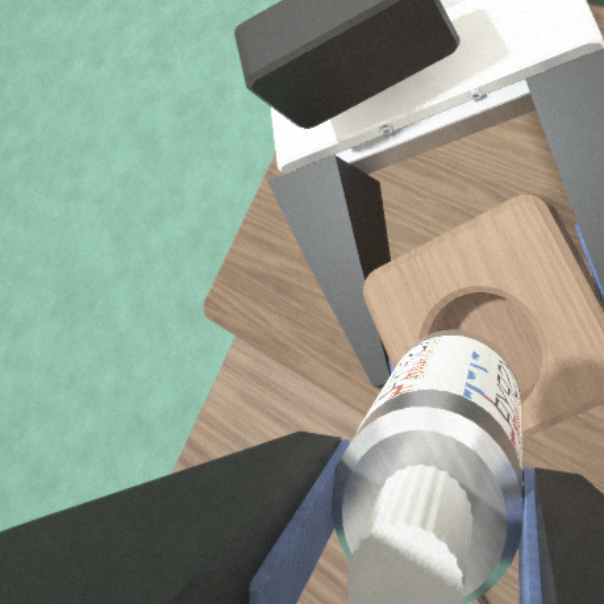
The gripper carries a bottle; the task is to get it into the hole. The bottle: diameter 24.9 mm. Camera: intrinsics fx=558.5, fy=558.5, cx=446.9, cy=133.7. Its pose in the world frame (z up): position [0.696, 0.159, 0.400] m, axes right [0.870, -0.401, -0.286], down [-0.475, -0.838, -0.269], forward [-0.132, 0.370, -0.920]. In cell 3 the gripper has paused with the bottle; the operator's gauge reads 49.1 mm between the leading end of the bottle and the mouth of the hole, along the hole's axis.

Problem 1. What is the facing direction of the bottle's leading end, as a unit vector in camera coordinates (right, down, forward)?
[0.12, 0.07, 0.99]
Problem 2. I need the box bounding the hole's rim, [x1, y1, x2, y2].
[424, 293, 541, 418]
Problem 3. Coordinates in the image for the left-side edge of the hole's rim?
(424, 351)
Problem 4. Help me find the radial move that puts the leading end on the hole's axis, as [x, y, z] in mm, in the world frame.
[-5.7, -1.5, -0.3]
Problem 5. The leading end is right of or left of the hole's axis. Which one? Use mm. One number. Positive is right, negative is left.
4.5
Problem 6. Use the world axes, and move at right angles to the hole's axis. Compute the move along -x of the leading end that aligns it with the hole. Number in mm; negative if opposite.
5.7
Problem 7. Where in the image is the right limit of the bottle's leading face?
(509, 392)
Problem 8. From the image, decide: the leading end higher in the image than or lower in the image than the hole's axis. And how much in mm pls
Higher, 3.9 mm
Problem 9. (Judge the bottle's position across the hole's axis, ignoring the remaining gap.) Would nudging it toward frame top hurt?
Yes
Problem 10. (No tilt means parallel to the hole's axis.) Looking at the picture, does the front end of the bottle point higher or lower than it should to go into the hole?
higher
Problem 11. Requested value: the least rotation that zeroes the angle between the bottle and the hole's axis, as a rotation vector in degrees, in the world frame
[-8, -4, -1]
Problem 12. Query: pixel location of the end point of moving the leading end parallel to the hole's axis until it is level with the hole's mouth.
(496, 340)
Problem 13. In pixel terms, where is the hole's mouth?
(481, 354)
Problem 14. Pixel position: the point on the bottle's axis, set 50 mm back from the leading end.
(409, 569)
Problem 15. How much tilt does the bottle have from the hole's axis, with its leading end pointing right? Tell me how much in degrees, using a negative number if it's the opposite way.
-7.4
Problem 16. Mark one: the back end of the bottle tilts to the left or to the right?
right
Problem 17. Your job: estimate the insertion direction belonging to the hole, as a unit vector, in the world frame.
[0.02, 0.13, -0.99]
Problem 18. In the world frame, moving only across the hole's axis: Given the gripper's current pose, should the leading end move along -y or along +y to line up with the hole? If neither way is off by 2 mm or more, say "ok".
ok
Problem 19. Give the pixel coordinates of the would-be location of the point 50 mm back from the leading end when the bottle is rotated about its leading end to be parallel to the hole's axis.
(352, 522)
